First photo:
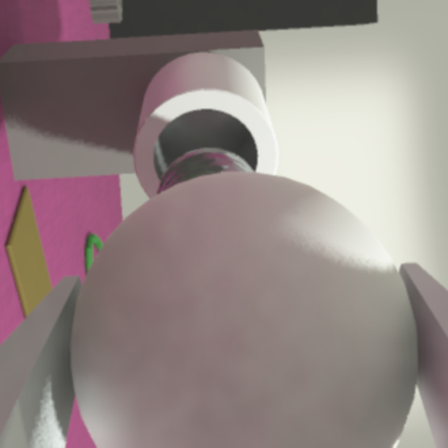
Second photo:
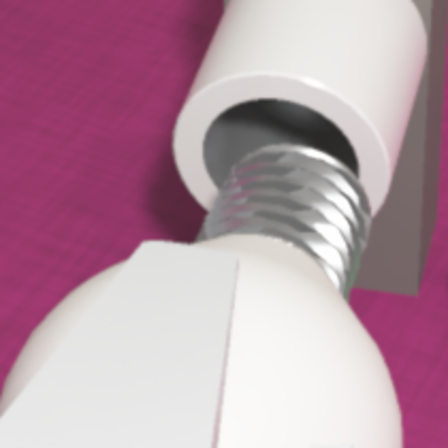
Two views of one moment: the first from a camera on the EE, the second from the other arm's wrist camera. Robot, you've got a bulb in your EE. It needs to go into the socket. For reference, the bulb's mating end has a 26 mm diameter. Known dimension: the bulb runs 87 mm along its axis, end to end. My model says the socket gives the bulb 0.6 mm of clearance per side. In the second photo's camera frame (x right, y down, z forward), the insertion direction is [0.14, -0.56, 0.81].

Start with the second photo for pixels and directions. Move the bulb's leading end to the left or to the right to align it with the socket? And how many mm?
left, 5 mm
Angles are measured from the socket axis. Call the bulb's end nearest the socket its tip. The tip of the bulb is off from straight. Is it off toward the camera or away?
away
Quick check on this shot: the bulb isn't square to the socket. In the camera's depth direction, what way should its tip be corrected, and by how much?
Toward the camera, 4°
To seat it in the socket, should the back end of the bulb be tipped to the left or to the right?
right
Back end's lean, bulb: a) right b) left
b
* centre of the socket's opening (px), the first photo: x=205, y=158
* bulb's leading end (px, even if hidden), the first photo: x=208, y=194
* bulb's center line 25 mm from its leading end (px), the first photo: x=219, y=242
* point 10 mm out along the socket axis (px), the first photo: x=206, y=174
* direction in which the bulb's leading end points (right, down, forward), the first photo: [-0.09, -0.32, 0.94]
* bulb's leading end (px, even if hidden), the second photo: x=297, y=205
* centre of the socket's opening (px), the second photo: x=280, y=162
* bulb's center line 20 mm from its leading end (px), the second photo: x=268, y=279
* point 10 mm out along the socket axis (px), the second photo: x=266, y=200
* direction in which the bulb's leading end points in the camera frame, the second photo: [0.15, -0.50, 0.86]
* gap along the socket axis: 10 mm
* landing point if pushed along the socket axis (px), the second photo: x=311, y=166
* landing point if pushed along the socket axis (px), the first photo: x=207, y=176
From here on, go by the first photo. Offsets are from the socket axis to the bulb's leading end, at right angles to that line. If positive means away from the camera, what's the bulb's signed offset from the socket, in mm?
+5 mm
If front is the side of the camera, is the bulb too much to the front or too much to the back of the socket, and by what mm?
Too much to the back, 5 mm.
